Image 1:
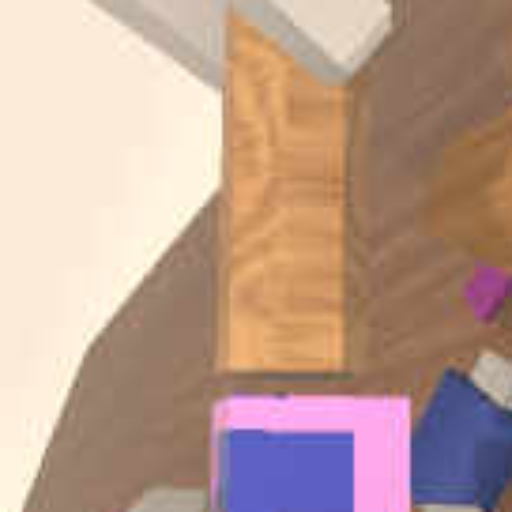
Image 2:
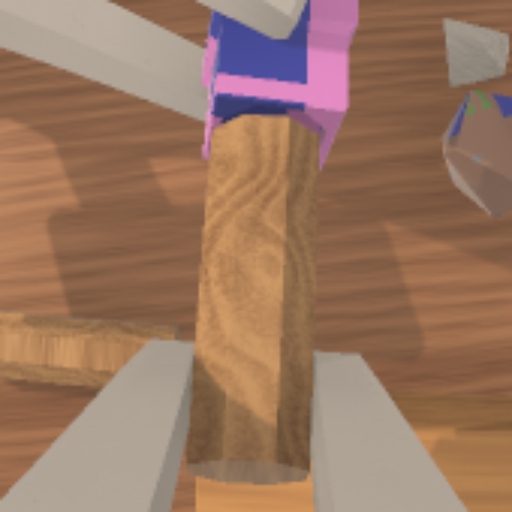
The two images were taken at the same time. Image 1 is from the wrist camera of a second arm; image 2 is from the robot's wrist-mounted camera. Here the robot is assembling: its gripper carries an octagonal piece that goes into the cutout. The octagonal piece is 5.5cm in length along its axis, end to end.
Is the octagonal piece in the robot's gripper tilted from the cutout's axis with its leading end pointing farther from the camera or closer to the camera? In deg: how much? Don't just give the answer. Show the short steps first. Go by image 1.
Leading end at (291, 375)
30 mm back along its center line: (295, 138)
If it were straight, that would be at (295, 138)
The difference has a component of 0.0 px closer to the camera
At about 2.08 px/mm, that's 0.0 / 2.08 = 0.0 mm
Its back end leans asin(0.0 / 30) = 0° that way
Final answer: 0 degrees
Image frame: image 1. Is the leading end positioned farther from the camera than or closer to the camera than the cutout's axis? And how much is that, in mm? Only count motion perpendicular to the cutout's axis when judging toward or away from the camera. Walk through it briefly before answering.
Image 1: leading end at (291, 375), cutout at (305, 399)
Image 2: leading end at (265, 143), cutout at (271, 136)
Let g be the gap along the axis, d the offset away from image 1's camera, and s the offset to the right in image 1
s ≈ -1.8 mm
In image 1 it looks 2.9 mm out along the axis: 1.0 g - 0.05 d = 2.9
In image 2 it looks -1.0 mm across the axis (right is positive): 0.96 d - 0.29 s = -1.0
Solving: g = 2.8 mm, d = -1.6 mm
Final answer: closer, 1.6 mm
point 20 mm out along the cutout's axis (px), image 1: (308, 240)
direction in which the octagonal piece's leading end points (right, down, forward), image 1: [-0.01, 1.00, -0.01]
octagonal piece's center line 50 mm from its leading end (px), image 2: (249, 442)
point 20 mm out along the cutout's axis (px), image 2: (265, 243)
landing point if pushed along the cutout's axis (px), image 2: (265, 129)
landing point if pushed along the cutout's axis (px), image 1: (291, 398)
